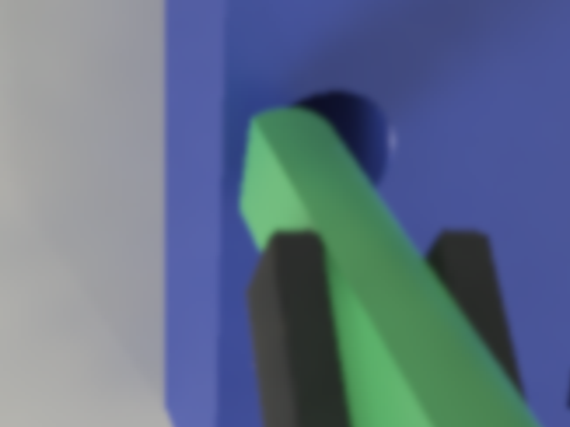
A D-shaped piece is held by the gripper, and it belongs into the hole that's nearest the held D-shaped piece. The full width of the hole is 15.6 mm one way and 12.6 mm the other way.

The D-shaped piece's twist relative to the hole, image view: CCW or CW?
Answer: CW

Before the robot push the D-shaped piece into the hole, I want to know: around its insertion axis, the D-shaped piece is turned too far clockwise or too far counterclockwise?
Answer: Too far clockwise

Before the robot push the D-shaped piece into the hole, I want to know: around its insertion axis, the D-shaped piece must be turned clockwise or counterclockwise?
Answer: Counterclockwise

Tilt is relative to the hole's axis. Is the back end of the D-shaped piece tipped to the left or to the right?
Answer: left

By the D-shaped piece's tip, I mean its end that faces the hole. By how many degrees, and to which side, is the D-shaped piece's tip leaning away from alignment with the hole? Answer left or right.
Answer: 3.5 degrees, right

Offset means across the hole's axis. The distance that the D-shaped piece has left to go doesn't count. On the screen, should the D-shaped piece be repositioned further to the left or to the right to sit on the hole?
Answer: It should be repositioned further to the right.

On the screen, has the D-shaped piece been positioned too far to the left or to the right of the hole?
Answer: It has been positioned too far to the left.
